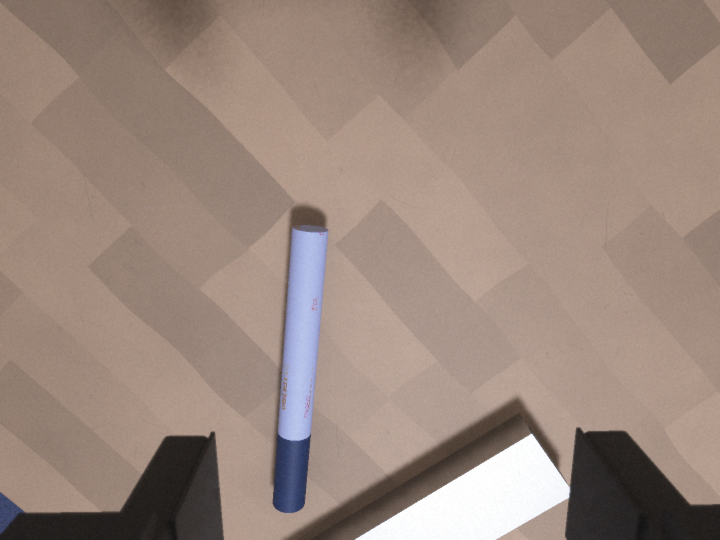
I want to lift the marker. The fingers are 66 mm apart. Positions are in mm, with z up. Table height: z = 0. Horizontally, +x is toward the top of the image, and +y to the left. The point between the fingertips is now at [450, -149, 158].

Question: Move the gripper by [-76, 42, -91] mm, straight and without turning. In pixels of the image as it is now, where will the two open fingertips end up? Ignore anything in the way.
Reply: [176, 509] and [350, 507]

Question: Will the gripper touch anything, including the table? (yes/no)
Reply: no

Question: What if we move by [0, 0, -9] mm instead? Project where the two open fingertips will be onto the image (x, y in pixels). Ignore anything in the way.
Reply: [227, 459] and [551, 455]

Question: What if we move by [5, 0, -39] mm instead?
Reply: [255, 370] and [515, 368]
